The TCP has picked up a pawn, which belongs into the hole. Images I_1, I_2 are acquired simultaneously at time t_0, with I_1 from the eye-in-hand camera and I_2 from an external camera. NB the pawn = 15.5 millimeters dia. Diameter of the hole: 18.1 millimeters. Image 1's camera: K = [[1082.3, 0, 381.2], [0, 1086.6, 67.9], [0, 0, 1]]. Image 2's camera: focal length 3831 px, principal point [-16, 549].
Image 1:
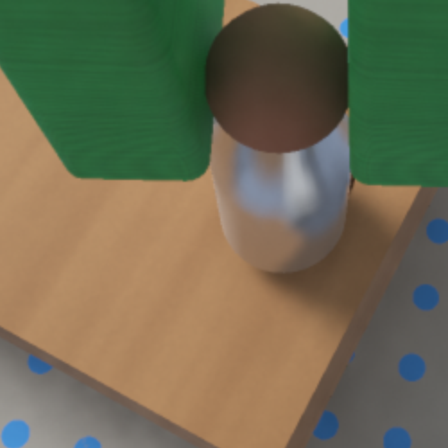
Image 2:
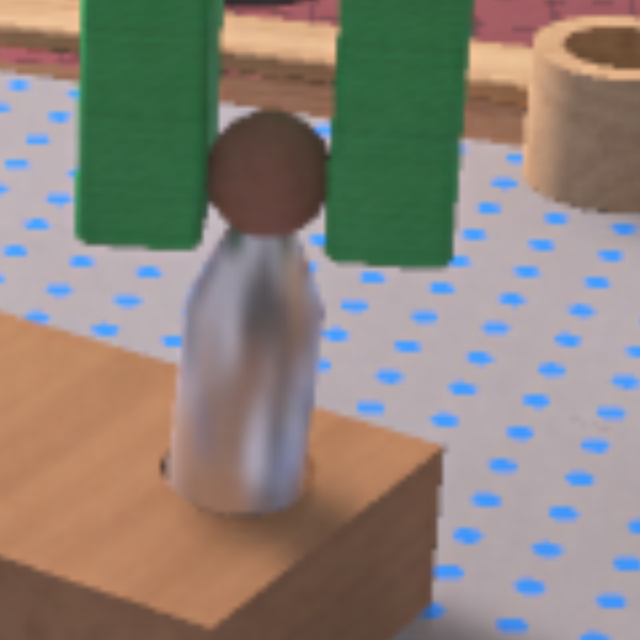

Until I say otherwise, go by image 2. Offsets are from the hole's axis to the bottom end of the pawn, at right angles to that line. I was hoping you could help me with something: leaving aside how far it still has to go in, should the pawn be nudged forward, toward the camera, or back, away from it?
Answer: back
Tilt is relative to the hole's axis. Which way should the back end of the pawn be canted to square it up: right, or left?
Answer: It should be canted left.
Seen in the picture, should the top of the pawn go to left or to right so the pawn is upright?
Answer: left
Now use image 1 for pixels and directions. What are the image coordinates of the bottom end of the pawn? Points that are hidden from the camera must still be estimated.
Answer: [283, 212]
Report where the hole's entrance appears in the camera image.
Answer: [286, 165]
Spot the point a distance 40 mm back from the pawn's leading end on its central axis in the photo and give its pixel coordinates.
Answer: [279, 71]
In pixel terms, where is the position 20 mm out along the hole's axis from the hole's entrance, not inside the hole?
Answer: [276, 100]
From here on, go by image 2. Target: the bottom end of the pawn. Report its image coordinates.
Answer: [235, 486]
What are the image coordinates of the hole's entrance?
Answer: [238, 468]
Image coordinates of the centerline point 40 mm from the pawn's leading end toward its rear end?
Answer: [270, 161]
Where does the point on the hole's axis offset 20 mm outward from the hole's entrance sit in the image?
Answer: [247, 310]
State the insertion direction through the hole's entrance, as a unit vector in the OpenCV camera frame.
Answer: [-0.02, 0.88, 0.48]
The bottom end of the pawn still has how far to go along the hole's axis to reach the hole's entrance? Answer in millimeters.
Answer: 1.2 mm
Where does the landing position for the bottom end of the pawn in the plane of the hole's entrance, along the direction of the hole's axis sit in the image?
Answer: [234, 495]
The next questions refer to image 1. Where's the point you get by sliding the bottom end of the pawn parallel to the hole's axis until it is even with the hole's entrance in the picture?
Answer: [284, 216]
